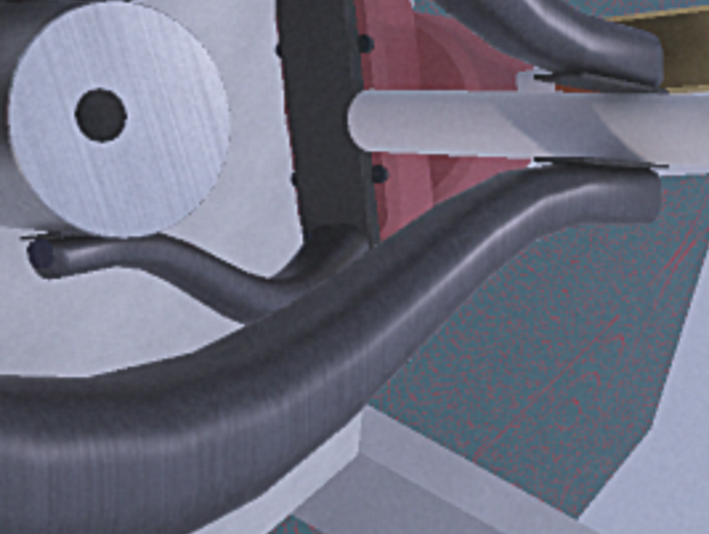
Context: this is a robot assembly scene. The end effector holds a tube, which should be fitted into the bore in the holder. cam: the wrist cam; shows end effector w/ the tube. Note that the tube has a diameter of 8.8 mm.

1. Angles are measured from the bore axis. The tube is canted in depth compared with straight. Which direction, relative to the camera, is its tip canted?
Away from the camera
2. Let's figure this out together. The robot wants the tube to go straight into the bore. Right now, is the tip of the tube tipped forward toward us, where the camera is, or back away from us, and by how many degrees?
Back away from us, 2 degrees.
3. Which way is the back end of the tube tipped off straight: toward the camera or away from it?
The back end is tipped toward the camera.
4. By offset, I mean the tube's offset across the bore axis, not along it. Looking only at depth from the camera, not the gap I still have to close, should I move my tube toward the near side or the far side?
Toward the far side.
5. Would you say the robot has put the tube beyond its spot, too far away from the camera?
No
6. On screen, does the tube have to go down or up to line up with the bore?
Down
